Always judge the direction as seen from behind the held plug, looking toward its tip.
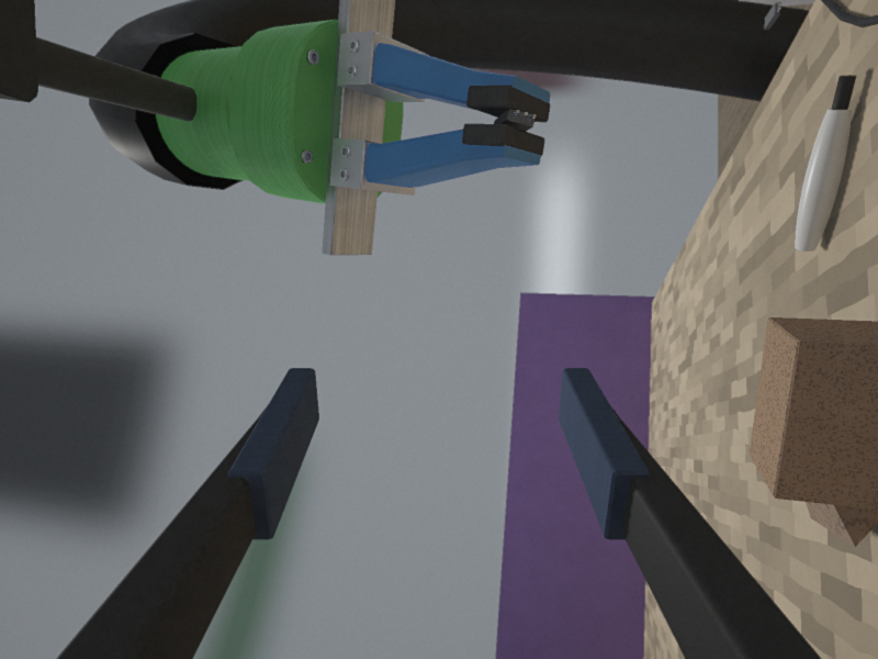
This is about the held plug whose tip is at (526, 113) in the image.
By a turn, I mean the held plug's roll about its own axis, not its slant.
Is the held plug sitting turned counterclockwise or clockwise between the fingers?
counterclockwise
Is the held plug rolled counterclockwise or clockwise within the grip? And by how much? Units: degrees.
counterclockwise, 7 deg
